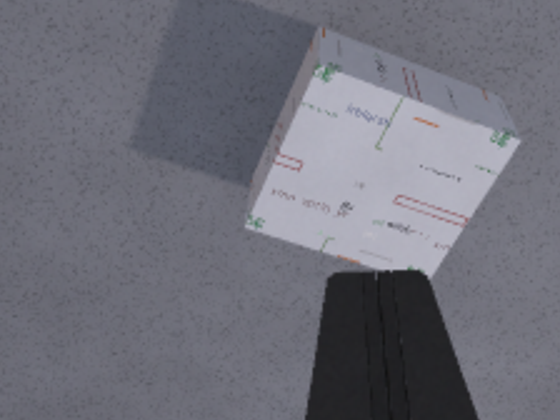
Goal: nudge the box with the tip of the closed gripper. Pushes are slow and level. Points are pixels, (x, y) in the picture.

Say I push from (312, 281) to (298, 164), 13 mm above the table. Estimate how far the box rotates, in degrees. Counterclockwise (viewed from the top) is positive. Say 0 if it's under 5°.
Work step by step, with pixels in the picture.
In the picture, it goes mostly up.
The center of mass is at (374, 160).
The push's line passes left of the center of mass.
Pushing up, left of the center of mass, turns it clockwise.
Answer: -24
